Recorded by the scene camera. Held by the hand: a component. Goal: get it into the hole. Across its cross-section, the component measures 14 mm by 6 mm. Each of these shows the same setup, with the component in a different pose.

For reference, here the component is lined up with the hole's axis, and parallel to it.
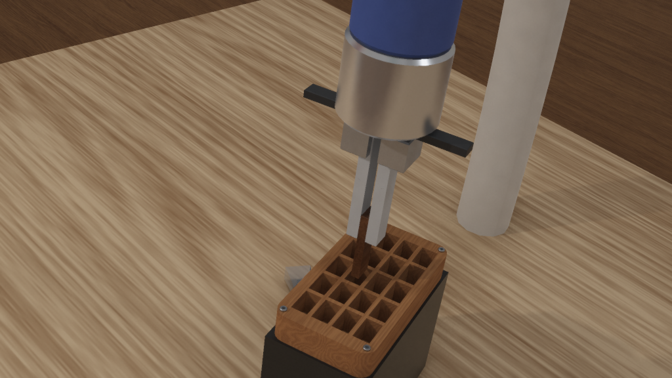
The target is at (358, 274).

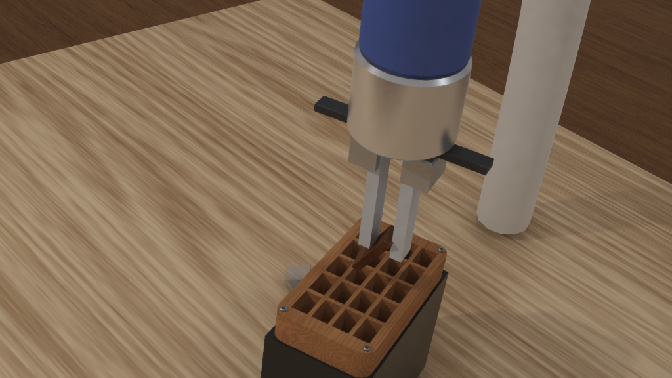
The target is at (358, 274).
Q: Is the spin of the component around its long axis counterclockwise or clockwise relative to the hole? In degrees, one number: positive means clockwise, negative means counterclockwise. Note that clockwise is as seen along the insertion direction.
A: -10
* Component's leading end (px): (359, 261)
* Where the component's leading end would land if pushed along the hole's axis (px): (356, 277)

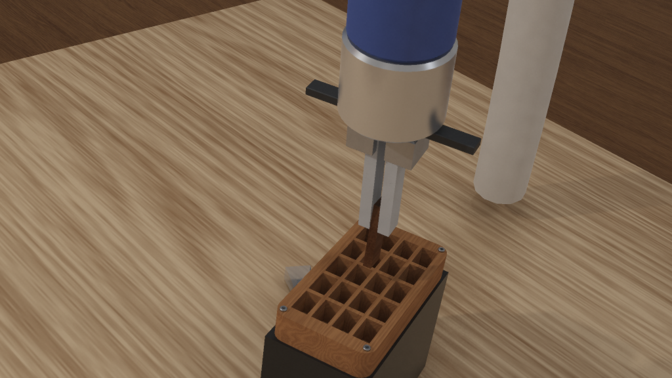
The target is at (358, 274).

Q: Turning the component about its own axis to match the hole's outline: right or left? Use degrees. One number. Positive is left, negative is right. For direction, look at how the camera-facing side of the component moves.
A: +1
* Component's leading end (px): (371, 262)
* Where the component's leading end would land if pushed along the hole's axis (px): (368, 275)

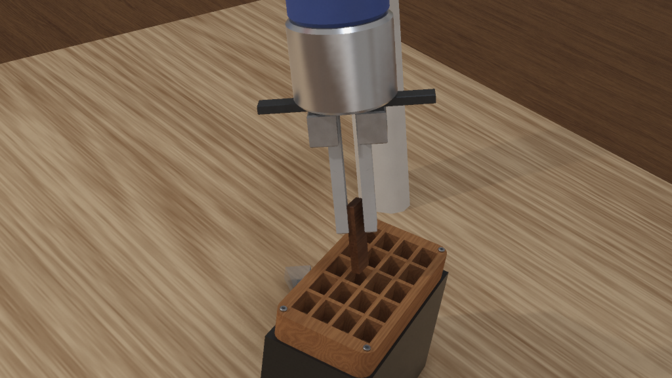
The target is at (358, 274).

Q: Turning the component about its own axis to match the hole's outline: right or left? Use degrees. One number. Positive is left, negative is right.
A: -1
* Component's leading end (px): (360, 268)
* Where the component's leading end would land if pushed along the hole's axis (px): (359, 276)

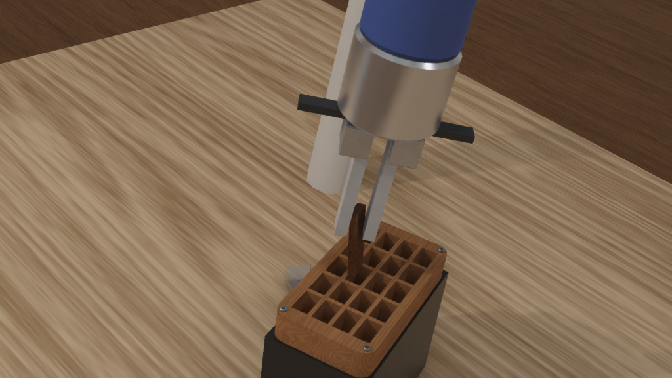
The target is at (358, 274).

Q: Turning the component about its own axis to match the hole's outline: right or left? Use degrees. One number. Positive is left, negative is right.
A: +6
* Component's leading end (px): (355, 269)
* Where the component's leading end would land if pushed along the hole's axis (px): (354, 270)

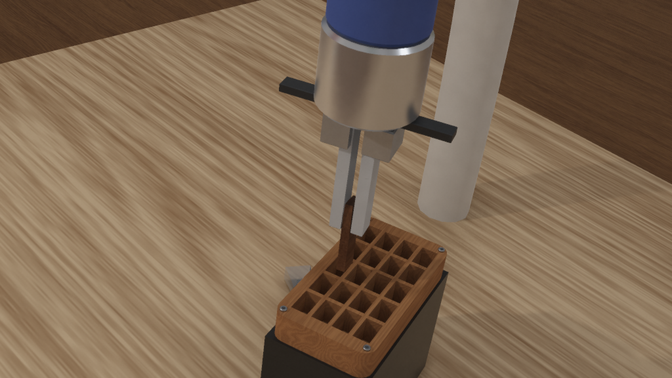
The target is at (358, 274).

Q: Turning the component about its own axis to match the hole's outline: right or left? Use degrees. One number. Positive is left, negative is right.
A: +3
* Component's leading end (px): (344, 266)
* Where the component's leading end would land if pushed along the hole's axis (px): (342, 278)

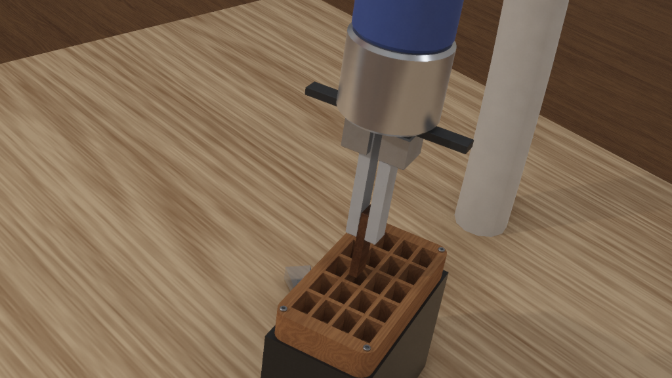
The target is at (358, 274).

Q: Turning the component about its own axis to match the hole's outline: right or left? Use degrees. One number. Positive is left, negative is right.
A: 0
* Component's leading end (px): (356, 271)
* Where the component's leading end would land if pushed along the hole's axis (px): (356, 273)

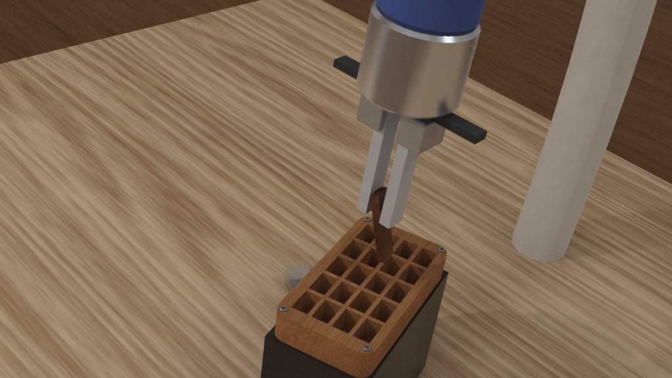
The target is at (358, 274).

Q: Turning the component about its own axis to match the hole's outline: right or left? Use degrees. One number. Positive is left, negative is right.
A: +2
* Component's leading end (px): (385, 257)
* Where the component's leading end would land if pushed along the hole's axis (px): (381, 275)
